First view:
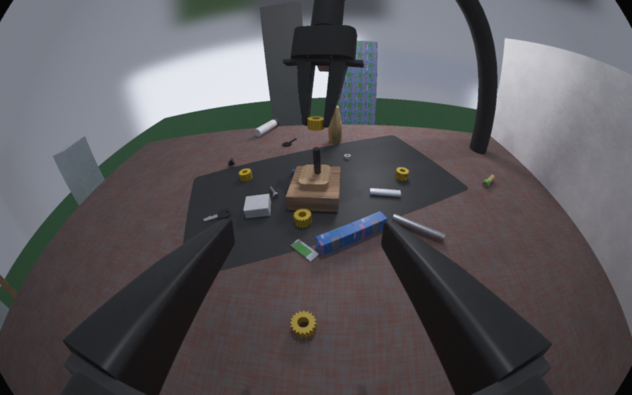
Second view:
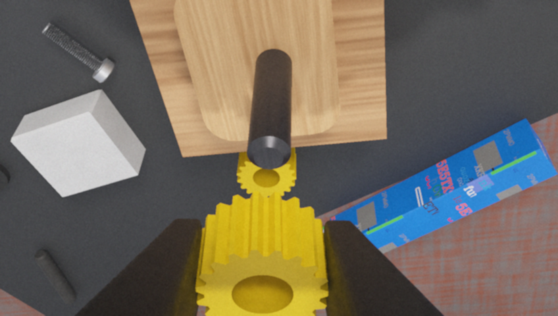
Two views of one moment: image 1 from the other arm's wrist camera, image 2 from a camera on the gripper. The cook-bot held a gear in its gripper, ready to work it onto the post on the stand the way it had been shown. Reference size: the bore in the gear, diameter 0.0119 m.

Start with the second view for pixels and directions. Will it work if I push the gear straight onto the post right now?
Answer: Not yet. Tilt the gear's rear end 3.0 degrees away from the viewer, pivoting on its leading end. Move the gear 5 mm away from the viewer. Then push it straight on.

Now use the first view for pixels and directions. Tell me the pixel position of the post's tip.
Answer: [316, 147]

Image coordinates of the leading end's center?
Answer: [316, 128]

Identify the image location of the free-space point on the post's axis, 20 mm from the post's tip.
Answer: [315, 135]

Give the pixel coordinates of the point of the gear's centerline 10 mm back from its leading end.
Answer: [316, 121]

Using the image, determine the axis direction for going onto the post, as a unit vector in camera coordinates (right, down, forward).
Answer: [0.06, 0.79, 0.62]

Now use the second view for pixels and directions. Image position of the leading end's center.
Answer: [263, 235]

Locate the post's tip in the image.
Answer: [268, 158]

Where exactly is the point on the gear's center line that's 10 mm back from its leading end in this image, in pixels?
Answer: [262, 273]

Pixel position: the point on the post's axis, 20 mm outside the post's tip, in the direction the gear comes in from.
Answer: [265, 216]

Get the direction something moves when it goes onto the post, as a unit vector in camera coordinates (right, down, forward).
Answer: [0.03, -0.67, 0.74]

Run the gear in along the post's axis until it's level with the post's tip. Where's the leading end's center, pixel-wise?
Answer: [268, 143]

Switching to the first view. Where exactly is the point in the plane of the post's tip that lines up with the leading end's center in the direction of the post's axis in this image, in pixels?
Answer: [317, 146]
